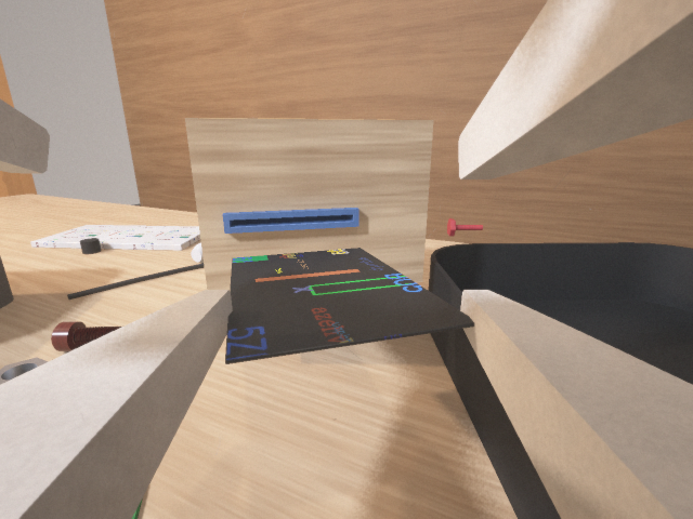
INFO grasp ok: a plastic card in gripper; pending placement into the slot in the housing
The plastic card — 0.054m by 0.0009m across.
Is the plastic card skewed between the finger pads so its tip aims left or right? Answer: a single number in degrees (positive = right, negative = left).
-16
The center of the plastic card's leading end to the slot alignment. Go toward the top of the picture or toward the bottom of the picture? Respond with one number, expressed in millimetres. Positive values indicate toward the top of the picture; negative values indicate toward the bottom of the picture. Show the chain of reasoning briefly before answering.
Tip at (299, 253), slot at (293, 220)
Gap along the axis ≈ 18.6 mm
Pushed straight in, it lands at (295, 241)
Its miss has a component of 21.1 px toward the bottom of the picture
Scale that way ≈ 2.1 px/mm
Offset = 21.1 / 2.1 = 10.0 mm
So: +10.0
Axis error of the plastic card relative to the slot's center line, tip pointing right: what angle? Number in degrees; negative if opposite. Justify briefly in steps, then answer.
Tip at (299, 253)
50 mm back along its center line: (325, 289)
If it were straight, that would be at (315, 302)
The difference has a component of 10.3 px right
At about 3.37 px/mm, that's 10.3 / 3.37 = 3.1 mm
Its tail end leans asin(3.1 / 50) = 4° that way, so its tip points left
So: -4
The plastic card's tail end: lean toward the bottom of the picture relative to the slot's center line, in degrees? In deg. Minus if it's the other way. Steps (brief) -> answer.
Tip at (299, 253)
50 mm back along its center line: (325, 289)
If it were straight, that would be at (315, 302)
The difference has a component of 12.5 px toward the top of the picture
At about 3.1 px/mm, that's 12.5 / 3.1 = 4.0 mm
Its tail end leans asin(4.0 / 50) = 5° that way, so its tip points toward the bottom of the picture
So: -5
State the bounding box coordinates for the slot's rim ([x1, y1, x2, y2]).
[229, 215, 353, 227]
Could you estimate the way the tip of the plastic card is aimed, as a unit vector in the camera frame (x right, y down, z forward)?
[-0.27, -0.22, 0.93]
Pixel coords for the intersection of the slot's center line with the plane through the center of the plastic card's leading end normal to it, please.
(297, 230)
